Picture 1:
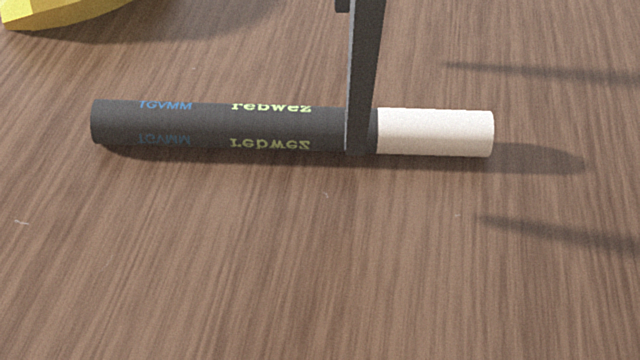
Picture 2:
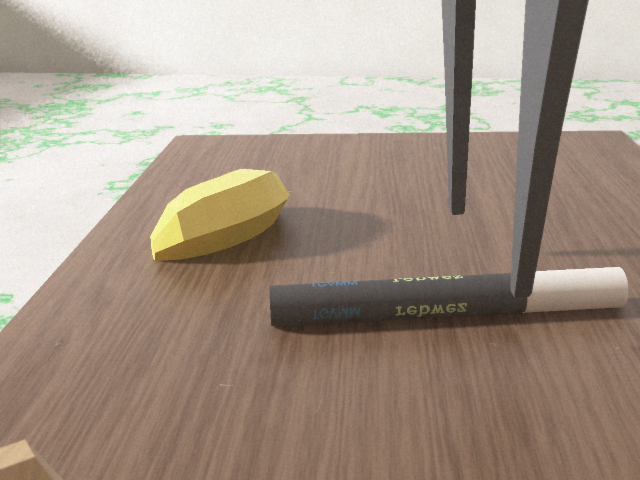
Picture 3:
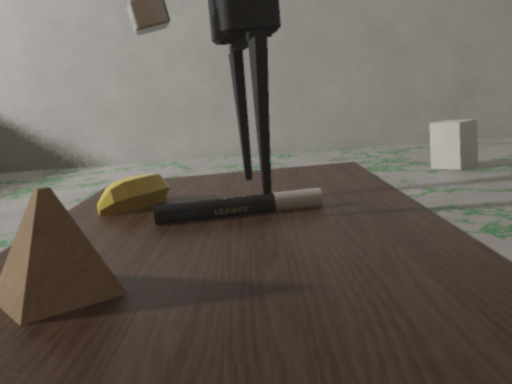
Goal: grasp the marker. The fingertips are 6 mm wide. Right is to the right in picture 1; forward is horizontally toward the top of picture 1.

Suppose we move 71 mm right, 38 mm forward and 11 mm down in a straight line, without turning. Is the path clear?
No
